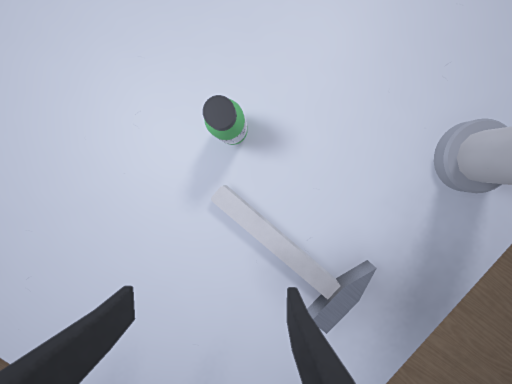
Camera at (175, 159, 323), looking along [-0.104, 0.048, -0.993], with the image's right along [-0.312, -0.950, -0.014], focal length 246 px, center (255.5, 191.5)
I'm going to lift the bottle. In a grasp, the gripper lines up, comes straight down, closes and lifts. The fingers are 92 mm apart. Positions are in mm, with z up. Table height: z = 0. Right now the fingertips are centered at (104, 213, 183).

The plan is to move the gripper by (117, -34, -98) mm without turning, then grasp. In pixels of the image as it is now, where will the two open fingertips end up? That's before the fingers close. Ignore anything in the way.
(175, 122) and (272, 122)

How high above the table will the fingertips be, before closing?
86 mm

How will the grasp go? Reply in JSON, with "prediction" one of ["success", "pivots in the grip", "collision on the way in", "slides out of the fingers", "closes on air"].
{"prediction": "success"}
